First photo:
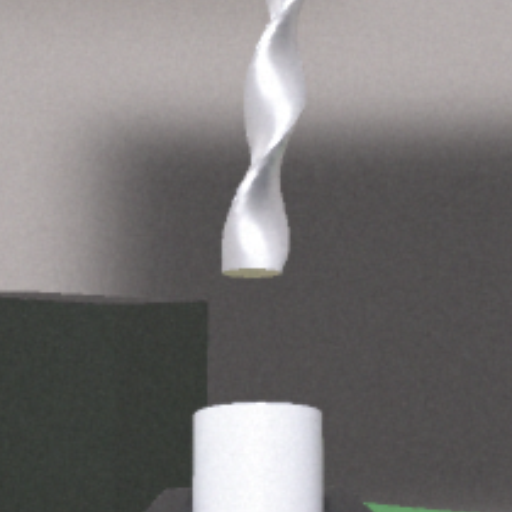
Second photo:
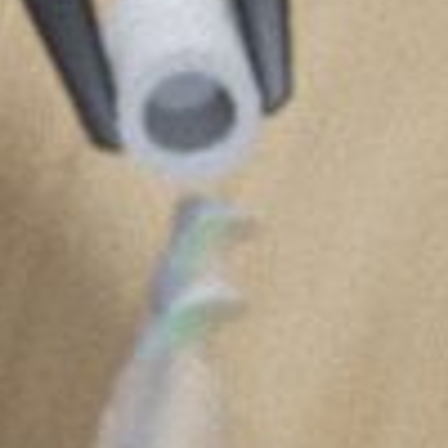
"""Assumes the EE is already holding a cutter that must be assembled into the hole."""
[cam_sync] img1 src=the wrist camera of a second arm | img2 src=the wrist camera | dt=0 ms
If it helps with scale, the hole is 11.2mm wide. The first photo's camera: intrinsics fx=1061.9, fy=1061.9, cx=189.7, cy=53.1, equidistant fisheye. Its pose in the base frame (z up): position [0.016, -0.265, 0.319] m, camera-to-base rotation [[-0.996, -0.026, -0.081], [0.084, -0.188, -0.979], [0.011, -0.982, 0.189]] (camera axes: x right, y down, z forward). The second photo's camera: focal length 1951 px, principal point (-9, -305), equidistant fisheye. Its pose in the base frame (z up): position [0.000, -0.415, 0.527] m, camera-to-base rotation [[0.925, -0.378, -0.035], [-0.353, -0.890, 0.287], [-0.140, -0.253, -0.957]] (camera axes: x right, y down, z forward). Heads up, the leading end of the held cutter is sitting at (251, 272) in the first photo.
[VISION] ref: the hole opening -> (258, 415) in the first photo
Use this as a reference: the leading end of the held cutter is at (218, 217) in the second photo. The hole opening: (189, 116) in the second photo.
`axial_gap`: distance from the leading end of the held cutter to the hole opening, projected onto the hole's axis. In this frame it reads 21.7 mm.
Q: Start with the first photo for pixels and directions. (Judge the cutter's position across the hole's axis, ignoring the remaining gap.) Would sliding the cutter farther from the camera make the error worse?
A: Yes

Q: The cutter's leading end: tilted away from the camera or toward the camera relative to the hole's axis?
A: Away
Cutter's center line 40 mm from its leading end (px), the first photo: (283, 27)
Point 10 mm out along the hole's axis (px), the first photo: (257, 342)
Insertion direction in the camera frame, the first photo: [-0.02, 0.86, -0.51]
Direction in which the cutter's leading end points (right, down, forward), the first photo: [-0.15, 0.88, -0.45]
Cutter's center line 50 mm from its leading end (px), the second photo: (170, 405)
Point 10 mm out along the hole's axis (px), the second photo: (194, 141)
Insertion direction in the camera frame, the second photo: [0.05, -0.07, 1.00]
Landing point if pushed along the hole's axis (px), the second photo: (206, 156)
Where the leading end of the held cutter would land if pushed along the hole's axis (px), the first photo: (252, 422)

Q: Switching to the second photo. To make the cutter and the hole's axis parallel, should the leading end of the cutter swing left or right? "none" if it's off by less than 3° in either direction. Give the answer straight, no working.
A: Left

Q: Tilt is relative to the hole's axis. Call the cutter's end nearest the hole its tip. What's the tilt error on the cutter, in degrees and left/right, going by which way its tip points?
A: 8° right
